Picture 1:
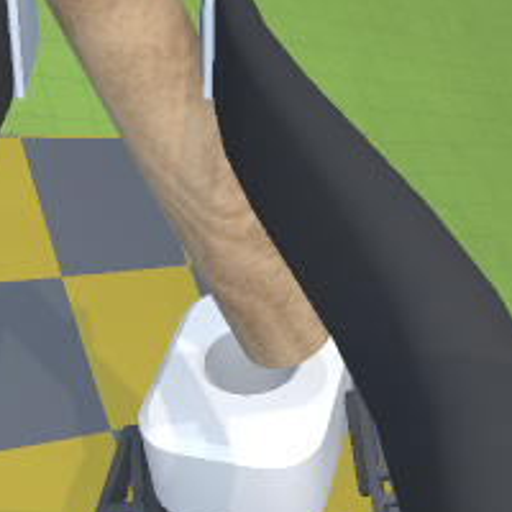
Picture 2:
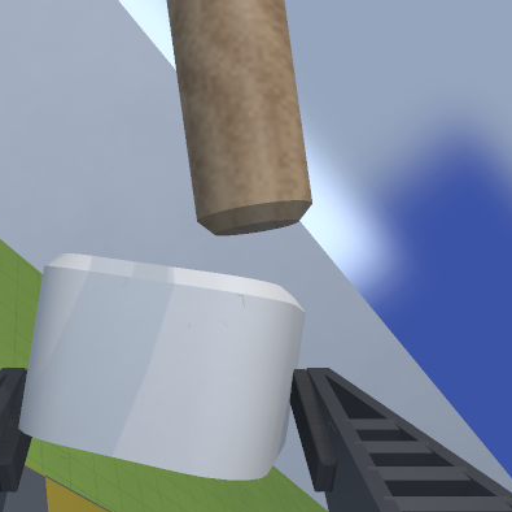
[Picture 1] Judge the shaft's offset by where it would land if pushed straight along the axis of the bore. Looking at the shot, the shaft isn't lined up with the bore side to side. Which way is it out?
Right
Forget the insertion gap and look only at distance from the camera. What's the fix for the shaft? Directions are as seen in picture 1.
Move it away from the camera.
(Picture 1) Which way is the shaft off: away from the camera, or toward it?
toward
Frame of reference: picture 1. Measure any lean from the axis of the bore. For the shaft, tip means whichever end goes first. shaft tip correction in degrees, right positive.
-17
